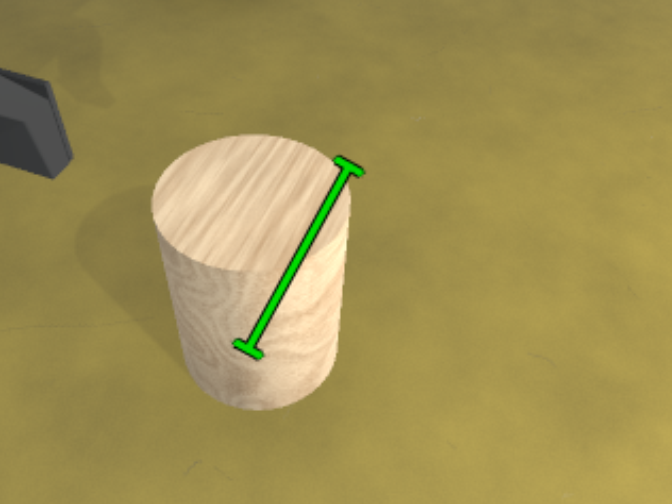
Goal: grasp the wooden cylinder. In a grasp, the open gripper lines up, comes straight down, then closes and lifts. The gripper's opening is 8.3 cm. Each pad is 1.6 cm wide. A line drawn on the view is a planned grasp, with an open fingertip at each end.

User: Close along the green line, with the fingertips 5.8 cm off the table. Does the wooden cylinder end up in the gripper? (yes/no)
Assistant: yes
